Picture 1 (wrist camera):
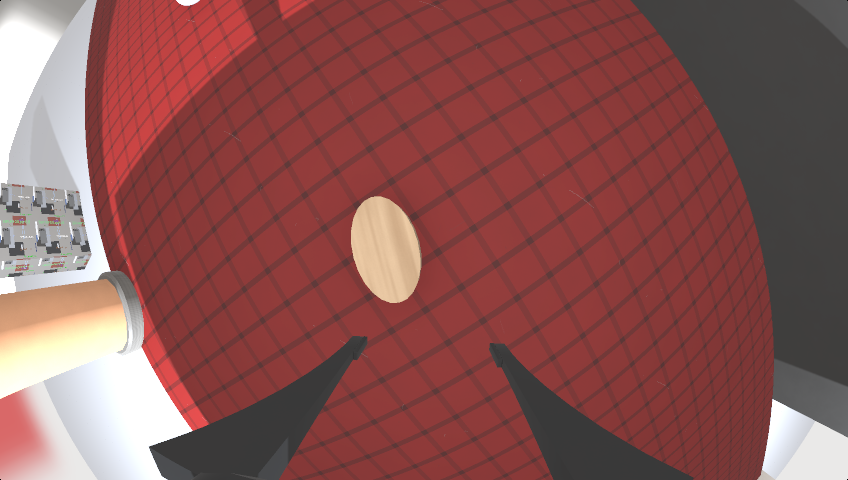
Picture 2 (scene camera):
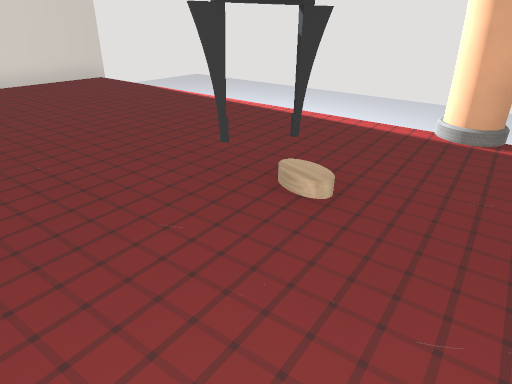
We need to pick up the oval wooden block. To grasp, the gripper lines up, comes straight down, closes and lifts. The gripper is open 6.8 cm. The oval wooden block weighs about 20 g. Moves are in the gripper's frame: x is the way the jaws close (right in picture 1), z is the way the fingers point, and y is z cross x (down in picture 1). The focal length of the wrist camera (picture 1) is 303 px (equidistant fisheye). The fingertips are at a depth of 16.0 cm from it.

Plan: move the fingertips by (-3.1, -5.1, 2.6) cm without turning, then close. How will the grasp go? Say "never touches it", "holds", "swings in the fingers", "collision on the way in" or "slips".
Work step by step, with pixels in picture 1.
Open fingertips: (331, 245) and (438, 251)
Their height above the table: 0.8 cm
Way in: clear.
The fingers overlap it by 0.8 cm from their tips.
Width at the pads: 4.1 cm
Once gripped, the pads press on it about 10° from head-on.
Weight: about 20 g
Center of mass: (387, 249), 0.1 cm horizontally from the middle of where it's gripped
The pads can hold that.
Answer: holds

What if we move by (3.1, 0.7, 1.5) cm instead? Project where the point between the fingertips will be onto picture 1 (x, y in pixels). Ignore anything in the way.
(479, 347)

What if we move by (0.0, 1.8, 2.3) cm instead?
(427, 357)

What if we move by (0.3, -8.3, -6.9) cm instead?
(447, 160)

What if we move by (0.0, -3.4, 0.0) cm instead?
(431, 284)

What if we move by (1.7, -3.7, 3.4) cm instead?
(459, 273)

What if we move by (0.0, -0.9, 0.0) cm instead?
(429, 329)

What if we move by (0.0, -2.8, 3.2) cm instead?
(431, 285)
